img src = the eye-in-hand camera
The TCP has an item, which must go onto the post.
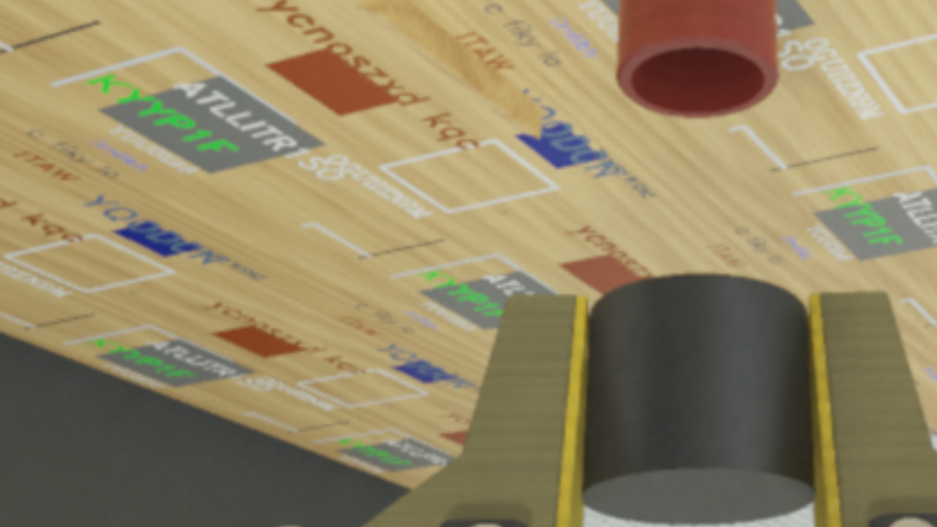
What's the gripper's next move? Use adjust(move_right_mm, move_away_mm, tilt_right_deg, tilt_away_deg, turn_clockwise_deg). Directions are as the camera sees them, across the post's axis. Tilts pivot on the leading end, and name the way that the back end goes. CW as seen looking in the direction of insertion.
adjust(0.0, 0.0, 0, 0, 0)
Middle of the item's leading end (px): [698, 312]
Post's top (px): [697, 81]
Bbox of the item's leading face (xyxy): [590, 271, 806, 348]
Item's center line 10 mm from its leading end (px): [698, 419]
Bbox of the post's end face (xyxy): [616, 39, 779, 119]
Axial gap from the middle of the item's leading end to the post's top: 25.2 mm
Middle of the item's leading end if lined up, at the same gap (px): [698, 312]
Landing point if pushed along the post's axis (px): [697, 81]
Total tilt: 0.2 deg
